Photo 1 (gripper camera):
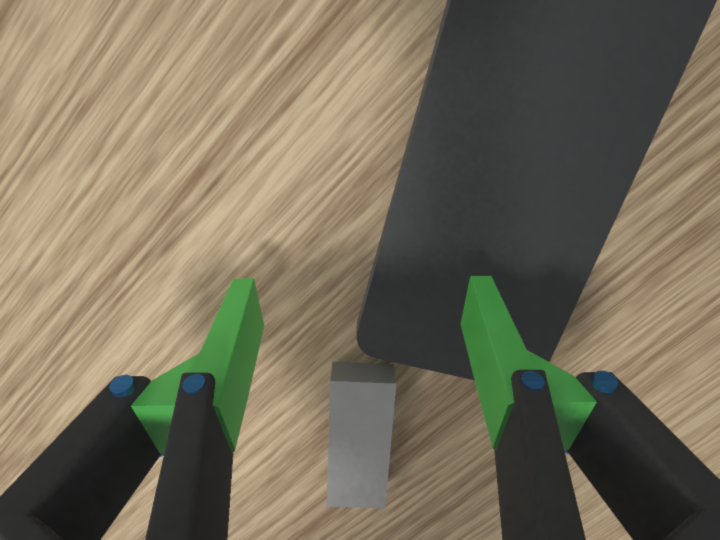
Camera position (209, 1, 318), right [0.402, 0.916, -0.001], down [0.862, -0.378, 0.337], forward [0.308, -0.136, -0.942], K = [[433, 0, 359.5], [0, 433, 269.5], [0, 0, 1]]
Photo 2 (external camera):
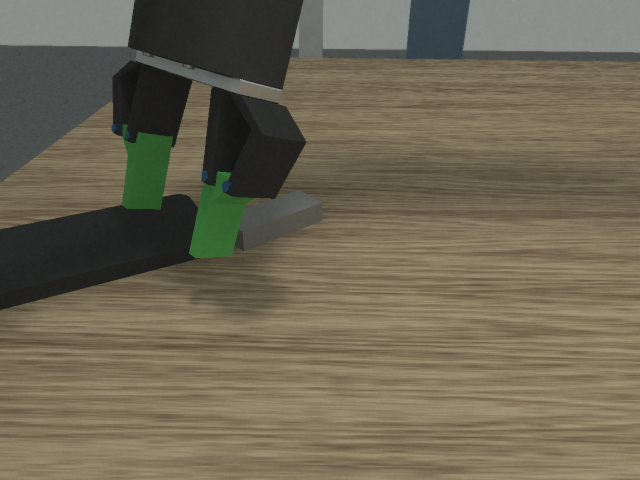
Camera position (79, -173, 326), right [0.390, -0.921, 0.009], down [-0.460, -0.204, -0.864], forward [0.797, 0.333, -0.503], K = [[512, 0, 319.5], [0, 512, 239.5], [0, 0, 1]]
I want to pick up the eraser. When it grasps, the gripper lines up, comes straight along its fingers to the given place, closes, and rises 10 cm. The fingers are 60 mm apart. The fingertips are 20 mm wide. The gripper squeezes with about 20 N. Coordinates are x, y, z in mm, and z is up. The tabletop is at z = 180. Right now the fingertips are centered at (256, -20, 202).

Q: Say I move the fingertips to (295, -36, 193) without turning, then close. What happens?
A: It's held firmly, and lifts cleanly.

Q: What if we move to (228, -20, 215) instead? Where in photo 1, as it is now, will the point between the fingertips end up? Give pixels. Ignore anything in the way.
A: (316, 226)
